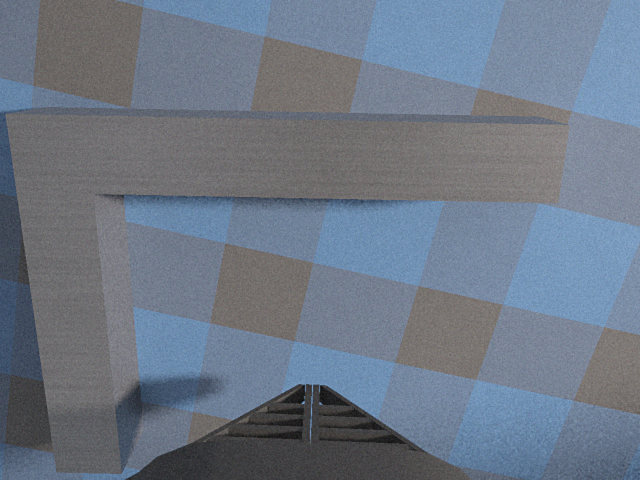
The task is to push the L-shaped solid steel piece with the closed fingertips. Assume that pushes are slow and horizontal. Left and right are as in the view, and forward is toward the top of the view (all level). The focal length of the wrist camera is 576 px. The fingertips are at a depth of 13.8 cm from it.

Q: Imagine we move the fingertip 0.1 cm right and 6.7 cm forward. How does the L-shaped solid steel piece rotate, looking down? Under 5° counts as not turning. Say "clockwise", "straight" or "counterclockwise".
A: counterclockwise

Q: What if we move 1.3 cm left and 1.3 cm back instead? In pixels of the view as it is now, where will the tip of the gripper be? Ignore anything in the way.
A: (260, 438)
